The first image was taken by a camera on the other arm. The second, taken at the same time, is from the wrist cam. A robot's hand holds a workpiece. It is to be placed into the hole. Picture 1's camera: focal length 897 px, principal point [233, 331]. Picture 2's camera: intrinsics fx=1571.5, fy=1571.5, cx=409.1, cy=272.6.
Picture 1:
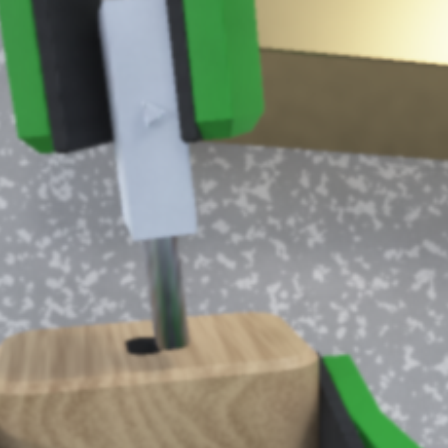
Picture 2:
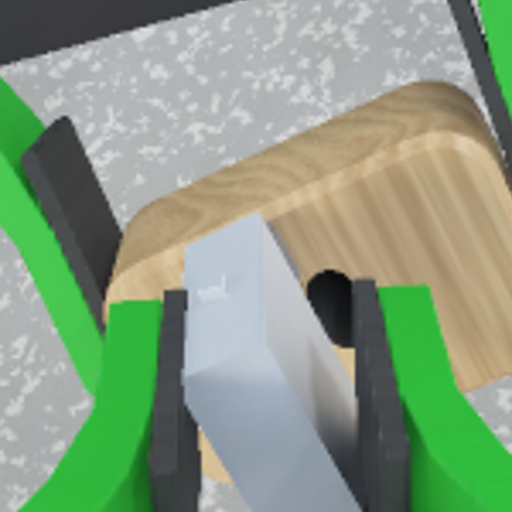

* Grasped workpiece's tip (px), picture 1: [172, 341]
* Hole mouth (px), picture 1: [144, 345]
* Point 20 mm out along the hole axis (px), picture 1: [132, 187]
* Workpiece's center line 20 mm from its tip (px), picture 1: [151, 169]
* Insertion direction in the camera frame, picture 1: [0.04, 0.97, 0.26]
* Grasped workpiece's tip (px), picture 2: [269, 255]
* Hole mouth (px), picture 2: [339, 309]
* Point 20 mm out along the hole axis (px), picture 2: [342, 418]
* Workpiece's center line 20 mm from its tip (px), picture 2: [274, 355]
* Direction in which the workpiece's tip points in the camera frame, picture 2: [-0.10, -0.40, 0.91]
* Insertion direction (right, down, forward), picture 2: [-0.05, -0.43, 0.90]
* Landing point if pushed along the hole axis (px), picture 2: [269, 243]
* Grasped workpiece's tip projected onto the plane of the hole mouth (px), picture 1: [173, 363]

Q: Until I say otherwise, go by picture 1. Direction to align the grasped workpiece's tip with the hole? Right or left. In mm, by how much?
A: 3 mm left

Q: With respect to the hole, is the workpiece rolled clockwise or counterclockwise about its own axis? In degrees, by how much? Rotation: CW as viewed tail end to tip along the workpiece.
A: 0°

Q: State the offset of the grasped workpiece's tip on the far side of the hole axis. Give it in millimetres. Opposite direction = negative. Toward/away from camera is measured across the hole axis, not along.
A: -9

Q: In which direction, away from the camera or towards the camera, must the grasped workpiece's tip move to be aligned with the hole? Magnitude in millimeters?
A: 9 mm away

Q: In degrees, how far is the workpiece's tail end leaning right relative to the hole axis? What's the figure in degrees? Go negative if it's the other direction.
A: -3

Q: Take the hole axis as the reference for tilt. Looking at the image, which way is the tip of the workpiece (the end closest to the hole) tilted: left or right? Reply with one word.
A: right

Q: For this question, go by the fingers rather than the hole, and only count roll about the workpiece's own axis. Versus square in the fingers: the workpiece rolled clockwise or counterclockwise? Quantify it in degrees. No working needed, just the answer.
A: 24° counterclockwise

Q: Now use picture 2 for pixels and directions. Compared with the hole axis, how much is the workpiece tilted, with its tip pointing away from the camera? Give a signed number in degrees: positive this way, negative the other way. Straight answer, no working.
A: 1
